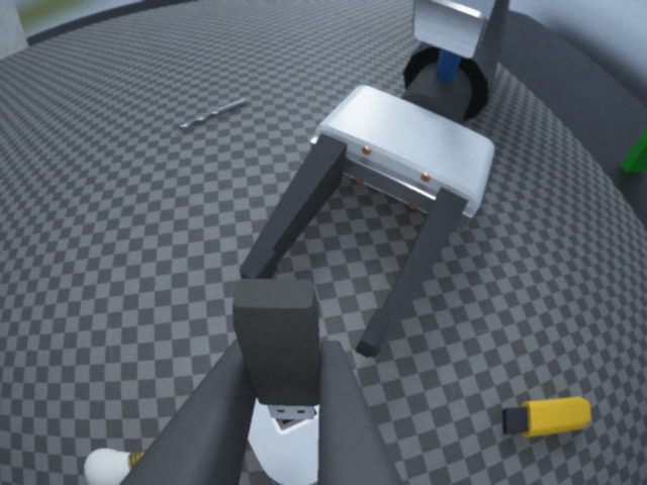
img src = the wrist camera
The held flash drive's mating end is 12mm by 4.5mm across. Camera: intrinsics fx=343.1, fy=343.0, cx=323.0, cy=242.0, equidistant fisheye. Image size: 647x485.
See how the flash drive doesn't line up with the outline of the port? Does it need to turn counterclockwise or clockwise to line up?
counterclockwise
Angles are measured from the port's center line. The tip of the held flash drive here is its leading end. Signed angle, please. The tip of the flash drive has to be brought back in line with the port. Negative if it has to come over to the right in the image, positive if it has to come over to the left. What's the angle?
3.7°
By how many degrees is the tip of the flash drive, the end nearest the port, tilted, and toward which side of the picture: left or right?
3.7° to the right
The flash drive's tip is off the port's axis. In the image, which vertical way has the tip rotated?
Down
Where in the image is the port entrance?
[296, 415]
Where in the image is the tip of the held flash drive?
[292, 412]
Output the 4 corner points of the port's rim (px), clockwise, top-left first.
[274, 417], [310, 400], [318, 414], [281, 431]
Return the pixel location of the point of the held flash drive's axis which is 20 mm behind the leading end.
[286, 378]
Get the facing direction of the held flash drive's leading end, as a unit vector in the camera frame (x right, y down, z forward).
[0.00, 0.79, 0.61]
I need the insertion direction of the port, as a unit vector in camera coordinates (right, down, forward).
[-0.07, 0.58, 0.81]
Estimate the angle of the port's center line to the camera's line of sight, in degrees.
6.3
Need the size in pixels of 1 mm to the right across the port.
3.2
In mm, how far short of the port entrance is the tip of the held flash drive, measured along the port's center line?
Can't tell exactly when looking along the axis: about 10 to 22 mm. A look from the side would settle it.
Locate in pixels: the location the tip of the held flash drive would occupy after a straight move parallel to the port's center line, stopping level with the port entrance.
[293, 416]
